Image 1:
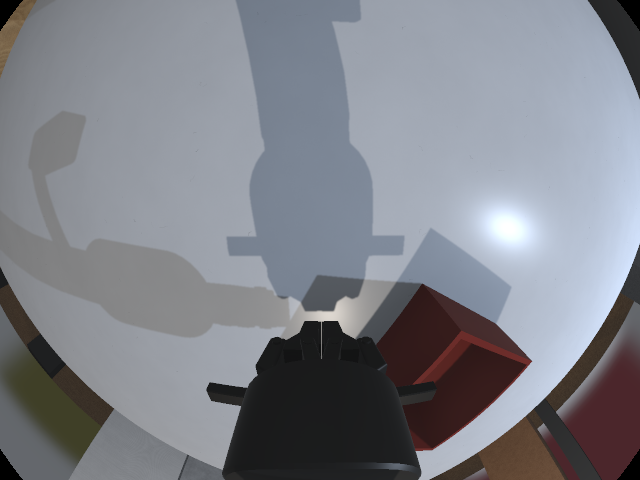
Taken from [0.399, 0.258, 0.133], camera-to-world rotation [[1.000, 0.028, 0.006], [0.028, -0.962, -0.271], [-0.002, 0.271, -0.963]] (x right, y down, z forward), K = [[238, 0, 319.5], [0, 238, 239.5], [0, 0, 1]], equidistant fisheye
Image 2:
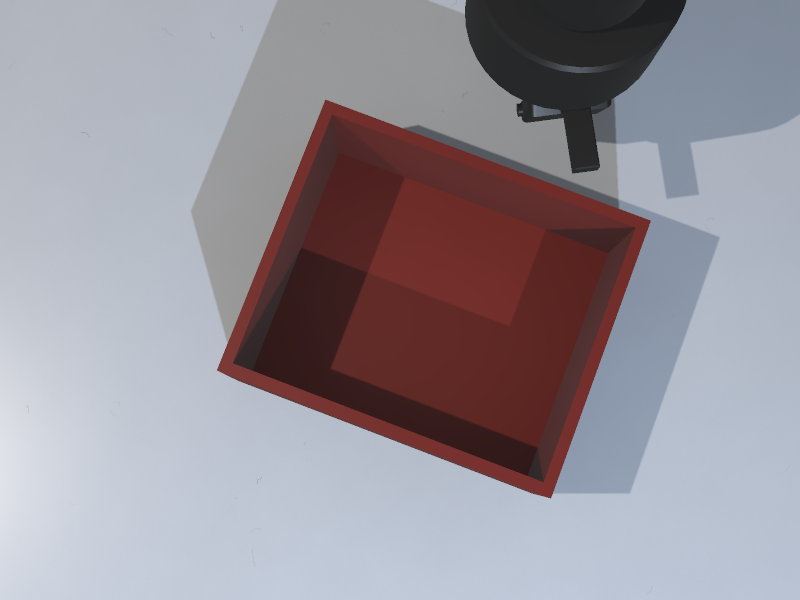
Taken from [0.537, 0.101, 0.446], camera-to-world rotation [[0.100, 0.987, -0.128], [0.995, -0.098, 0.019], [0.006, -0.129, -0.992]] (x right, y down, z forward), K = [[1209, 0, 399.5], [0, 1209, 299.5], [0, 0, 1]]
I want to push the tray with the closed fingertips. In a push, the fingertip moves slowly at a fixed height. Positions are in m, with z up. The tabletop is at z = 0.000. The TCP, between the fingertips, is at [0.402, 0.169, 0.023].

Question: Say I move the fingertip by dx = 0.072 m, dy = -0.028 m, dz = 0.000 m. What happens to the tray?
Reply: It slides, and turns clockwise by about 20° (seen from above).

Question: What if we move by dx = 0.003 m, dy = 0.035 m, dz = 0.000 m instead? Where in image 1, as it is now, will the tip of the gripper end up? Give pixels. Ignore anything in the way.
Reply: [328, 283]

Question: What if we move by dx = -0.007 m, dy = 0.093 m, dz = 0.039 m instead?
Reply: [307, 160]
